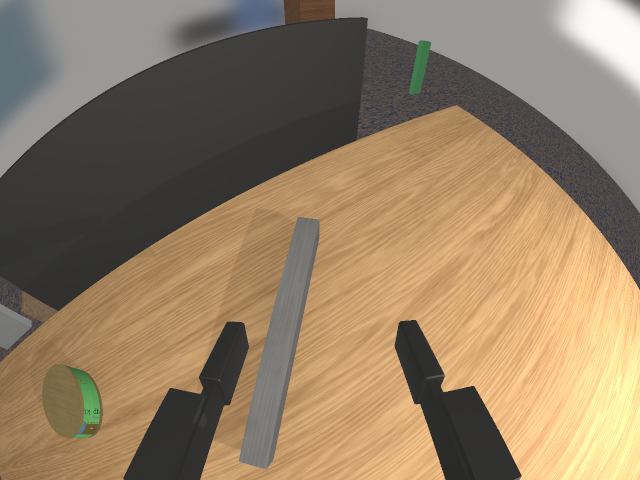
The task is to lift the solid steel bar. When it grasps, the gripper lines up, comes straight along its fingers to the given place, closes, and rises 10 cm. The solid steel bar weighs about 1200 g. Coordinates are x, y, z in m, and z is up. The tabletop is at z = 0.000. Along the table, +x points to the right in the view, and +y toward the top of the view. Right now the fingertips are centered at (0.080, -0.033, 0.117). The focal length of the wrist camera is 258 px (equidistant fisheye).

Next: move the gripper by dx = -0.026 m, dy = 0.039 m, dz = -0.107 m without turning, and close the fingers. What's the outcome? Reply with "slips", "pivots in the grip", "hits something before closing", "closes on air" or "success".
success

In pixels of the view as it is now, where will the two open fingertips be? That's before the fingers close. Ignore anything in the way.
(254, 315) and (332, 316)
